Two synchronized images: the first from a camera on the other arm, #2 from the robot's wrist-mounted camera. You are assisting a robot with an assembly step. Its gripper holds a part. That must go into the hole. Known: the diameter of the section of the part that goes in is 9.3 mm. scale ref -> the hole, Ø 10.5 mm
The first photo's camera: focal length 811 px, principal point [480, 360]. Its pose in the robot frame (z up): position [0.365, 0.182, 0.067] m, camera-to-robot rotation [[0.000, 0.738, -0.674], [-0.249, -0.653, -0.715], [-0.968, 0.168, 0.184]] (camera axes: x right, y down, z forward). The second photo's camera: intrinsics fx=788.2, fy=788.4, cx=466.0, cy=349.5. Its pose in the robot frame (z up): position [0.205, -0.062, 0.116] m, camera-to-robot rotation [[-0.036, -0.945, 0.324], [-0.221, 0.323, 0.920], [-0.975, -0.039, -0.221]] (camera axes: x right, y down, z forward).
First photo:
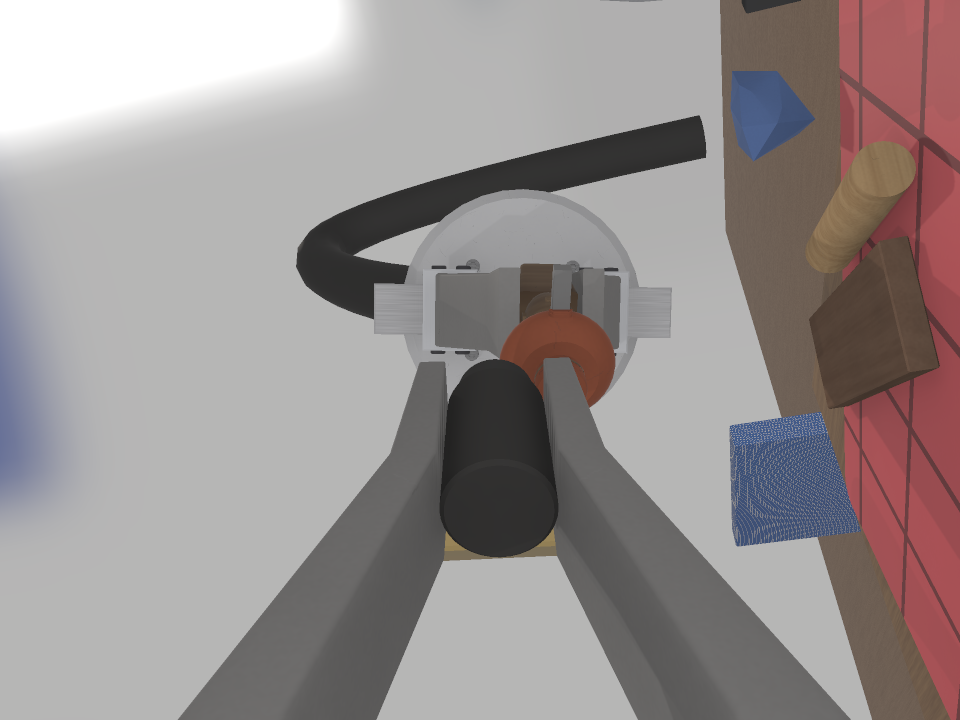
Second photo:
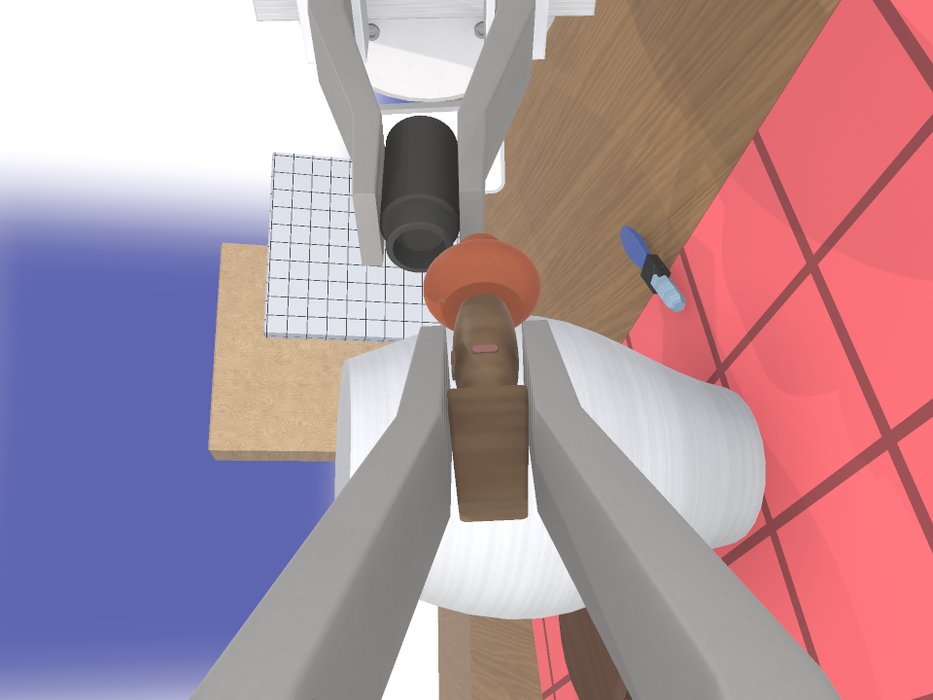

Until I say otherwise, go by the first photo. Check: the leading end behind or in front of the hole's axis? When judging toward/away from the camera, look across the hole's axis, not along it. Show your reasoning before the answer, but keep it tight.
Leading end at [561, 391], hole at [495, 392]
Gap along the axis ≈ 2.1 mm
Pushed straight in, it lands at [563, 397]
Its miss has a component of 12.2 px away from the viewer
Scale that way ≈ 5.05 px/mm
Offset = 12.2 / 5.05 = 2.4 mm
Answer: behind
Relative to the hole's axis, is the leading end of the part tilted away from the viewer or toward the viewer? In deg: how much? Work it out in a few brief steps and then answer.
Leading end at [561, 391]
50 mm back along its center line: [542, 286]
If it were straight, that would be at [543, 292]
The difference has a component of 6.1 px toward the viewer
At about 4.03 px/mm, that's 6.1 / 4.03 = 1.5 mm
Its back end leans asin(1.5 / 50) = 2° that way, so its leading end points away from the viewer
Answer: 2° away
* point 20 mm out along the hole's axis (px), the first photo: [493, 345]
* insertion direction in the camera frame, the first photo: [0.00, 0.43, -0.90]
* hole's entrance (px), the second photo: [419, 249]
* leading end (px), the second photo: [480, 250]
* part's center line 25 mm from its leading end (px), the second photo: [485, 349]
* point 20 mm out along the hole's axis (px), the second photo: [417, 323]
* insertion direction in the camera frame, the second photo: [-0.03, -0.75, 0.66]
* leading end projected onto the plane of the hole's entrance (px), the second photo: [479, 242]
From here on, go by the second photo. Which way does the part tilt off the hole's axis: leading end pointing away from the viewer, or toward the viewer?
toward
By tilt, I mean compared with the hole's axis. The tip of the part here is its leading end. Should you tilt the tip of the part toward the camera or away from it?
away
